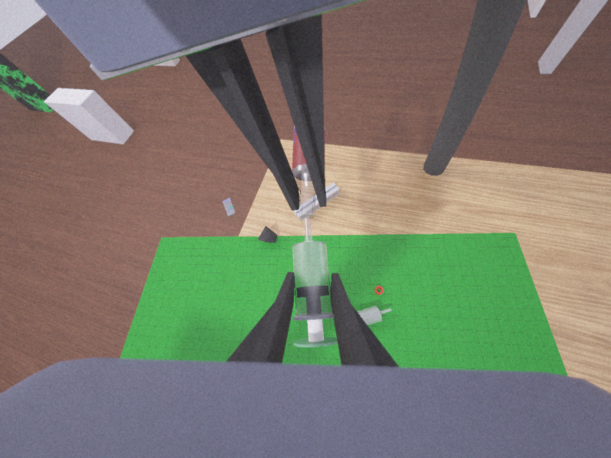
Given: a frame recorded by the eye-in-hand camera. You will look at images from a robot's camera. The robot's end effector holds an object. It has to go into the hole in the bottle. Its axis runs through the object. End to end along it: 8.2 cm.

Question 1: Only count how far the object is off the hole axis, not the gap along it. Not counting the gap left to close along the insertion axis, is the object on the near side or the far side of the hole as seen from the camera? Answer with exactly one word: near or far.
near

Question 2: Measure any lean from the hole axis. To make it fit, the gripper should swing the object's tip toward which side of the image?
Right

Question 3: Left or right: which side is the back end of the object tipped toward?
Right
